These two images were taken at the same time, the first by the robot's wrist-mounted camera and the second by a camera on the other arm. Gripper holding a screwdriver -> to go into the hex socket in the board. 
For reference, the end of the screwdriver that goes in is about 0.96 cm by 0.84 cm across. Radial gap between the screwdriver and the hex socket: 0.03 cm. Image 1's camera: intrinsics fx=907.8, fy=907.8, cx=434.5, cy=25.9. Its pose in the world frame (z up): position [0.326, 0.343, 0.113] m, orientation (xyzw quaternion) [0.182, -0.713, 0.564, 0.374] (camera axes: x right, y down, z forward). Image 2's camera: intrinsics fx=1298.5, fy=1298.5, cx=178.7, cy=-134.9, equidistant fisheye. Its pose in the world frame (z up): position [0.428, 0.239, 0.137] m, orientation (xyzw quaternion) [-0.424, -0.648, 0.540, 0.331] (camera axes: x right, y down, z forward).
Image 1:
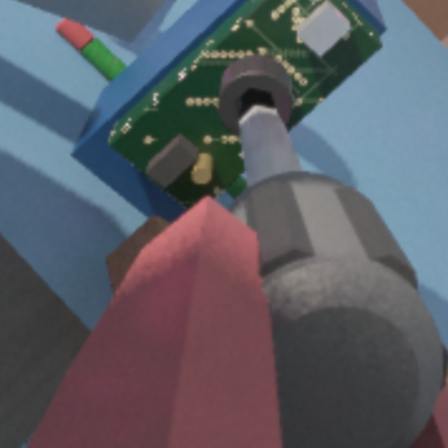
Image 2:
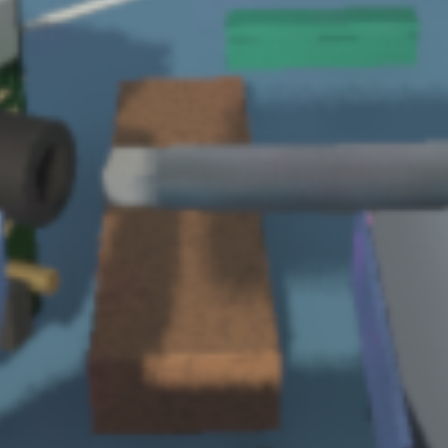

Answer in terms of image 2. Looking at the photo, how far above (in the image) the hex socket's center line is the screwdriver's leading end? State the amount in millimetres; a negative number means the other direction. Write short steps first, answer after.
Leading end at (118, 177), hex socket at (51, 174)
Gap along the axis ≈ 11.4 mm
Pushed straight in, it lands at (53, 165)
Its miss has a component of 8.9 px toward the top of the picture
Scale that way ≈ 6.35 px/mm
Offset = 8.9 / 6.35 = 1.4 mm
Answer: 1.4
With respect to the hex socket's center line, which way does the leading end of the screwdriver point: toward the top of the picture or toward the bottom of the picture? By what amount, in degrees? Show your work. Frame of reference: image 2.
Leading end at (118, 177)
50 mm back along its center line: (423, 178)
If it were straight, that would be at (439, 229)
The difference has a component of 46.6 px toward the top of the picture
At about 7.32 px/mm, that's 46.6 / 7.32 = 6.4 mm
Its tail end leans asin(6.4 / 50) = 7° that way, so its leading end points toward the bottom of the picture
Answer: 7° down
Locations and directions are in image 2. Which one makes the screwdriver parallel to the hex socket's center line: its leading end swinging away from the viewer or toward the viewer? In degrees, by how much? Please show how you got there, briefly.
If it were straight, the screwdriver would be seen about 64° from end-on
It's seen about 54° from end-on
Its tail end leans 64 - 54 = 10° toward the viewer, so its leading end points away from the viewer
Answer: 10° toward
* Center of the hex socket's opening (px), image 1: (255, 106)
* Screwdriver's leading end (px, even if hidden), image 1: (260, 125)
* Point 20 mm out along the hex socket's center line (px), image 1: (253, 142)
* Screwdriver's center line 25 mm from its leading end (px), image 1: (267, 149)
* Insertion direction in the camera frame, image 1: [-0.16, -0.30, 0.94]
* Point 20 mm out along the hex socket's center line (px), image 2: (167, 195)
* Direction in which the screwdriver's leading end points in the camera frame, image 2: [-0.83, 0.12, 0.54]
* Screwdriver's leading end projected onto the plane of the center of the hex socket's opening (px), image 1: (261, 105)
